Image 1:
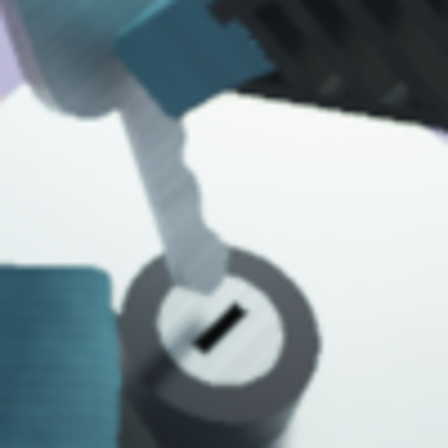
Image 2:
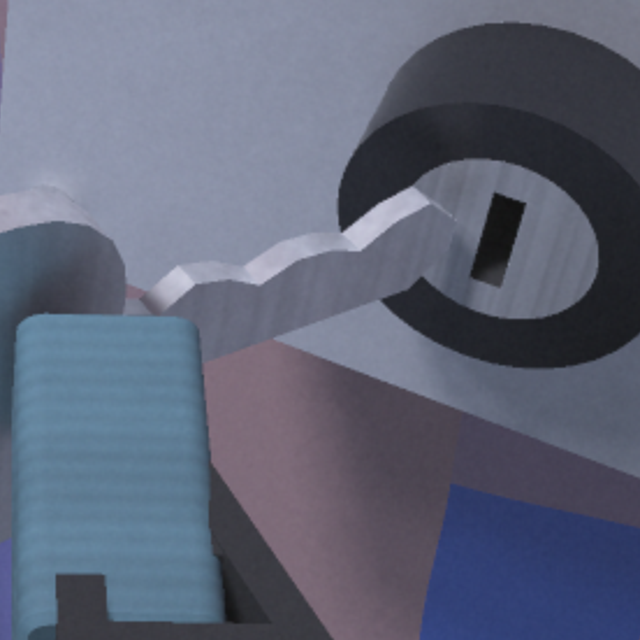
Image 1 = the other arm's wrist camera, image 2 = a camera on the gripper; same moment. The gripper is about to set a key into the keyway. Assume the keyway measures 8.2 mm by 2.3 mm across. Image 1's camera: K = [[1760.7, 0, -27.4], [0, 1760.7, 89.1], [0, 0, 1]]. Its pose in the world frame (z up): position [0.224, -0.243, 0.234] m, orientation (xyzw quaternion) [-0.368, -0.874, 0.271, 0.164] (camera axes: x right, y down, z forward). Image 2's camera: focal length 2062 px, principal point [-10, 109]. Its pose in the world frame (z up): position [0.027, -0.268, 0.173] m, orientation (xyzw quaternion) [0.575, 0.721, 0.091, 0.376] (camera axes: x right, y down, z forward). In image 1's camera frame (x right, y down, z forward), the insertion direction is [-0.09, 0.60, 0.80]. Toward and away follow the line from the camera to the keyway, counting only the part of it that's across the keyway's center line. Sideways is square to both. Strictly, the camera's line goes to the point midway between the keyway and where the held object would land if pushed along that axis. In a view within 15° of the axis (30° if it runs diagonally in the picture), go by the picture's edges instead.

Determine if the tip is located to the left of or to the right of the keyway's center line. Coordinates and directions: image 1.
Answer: Left
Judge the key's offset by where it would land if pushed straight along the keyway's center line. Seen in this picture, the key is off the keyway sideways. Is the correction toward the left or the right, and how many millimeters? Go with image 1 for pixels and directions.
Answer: Toward the right, 2.7 mm
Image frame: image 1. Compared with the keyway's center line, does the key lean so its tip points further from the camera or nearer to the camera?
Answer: Nearer
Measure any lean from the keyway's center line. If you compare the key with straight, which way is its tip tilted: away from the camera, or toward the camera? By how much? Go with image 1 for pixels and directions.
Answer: Toward the camera, 16 degrees
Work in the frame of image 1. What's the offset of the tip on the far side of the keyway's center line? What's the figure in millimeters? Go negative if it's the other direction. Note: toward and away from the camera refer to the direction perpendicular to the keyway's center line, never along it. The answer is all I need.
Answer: 2.8
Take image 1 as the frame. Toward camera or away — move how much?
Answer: 2.8 mm toward the camera.
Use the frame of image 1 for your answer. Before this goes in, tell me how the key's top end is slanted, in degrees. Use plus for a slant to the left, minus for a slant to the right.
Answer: +32°
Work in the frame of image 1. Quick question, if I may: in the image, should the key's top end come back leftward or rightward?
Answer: It should come back 32° rightward.
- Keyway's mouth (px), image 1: [220, 328]
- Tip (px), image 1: [209, 289]
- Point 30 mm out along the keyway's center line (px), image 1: [281, 180]
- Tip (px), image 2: [444, 225]
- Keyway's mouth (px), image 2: [497, 240]
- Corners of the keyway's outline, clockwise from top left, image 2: [493, 191], [526, 202], [500, 288], [469, 277]
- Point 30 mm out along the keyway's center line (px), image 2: [363, 550]
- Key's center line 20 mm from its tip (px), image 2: [204, 309]
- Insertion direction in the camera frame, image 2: [0.44, -0.56, 0.70]
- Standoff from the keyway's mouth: 2.3 mm
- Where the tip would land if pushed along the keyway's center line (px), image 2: [453, 205]
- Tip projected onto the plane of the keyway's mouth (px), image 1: [205, 299]
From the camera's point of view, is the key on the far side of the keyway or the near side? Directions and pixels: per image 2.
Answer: The near side
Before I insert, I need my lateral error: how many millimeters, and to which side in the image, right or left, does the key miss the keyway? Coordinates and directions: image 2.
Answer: 3.7 mm, left
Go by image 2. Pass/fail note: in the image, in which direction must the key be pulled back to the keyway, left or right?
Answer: Right
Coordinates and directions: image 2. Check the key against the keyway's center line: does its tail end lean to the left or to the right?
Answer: Left
